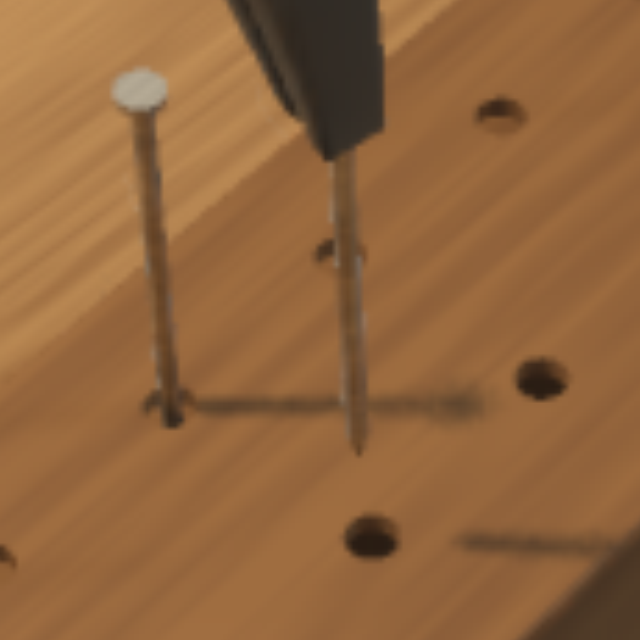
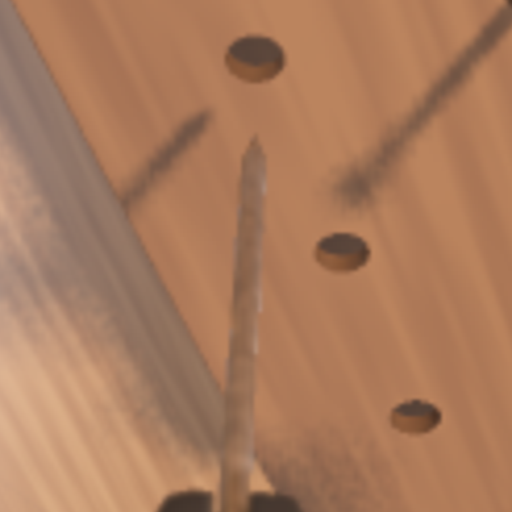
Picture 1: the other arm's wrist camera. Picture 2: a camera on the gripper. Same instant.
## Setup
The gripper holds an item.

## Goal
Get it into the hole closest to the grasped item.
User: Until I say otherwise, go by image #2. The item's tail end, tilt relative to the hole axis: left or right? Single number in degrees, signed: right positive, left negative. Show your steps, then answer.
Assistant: Tip at [255, 137]
30 mm back along its center line: [237, 438]
If it were straight, that would be at [246, 450]
The difference has a component of 9.8 px left
At about 16.02 px/mm, that's 9.8 / 16.02 = 0.6 mm
Its tail end leans asin(0.6 / 30) = 1° that way, so its tip points right
So: -1

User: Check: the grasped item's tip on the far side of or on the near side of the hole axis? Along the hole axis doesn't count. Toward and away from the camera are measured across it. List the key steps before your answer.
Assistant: Image #2: tip at [255, 137], hole at [255, 59]
Image #1: tip at [358, 455], hole at [372, 537]
Let g be the gap along the axis, d the offset away from image #2's camera, and s the offset to the right in image #2
s ≈ 0.2 mm
In image #2 it looks 5.7 mm out along the axis: 0.63 g + 0.78 d = 5.7
In image #1 it looks -1.0 mm across the axis (right is positive): 0.88 d - 0.48 s = -1.0
Solving: g = 10.3 mm, d = -1.0 mm
So: near side

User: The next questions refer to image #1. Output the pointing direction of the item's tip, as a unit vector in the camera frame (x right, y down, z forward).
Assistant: [0.05, 0.50, 0.87]

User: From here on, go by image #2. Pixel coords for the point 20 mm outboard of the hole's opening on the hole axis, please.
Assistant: [250, 236]

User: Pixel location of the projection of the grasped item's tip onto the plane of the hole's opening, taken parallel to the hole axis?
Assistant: [258, 49]

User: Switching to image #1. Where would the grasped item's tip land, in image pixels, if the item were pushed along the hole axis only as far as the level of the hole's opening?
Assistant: [360, 540]

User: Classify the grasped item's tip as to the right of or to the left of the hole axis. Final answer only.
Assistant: left

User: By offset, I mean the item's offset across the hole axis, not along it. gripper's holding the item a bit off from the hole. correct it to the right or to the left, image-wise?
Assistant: to the right
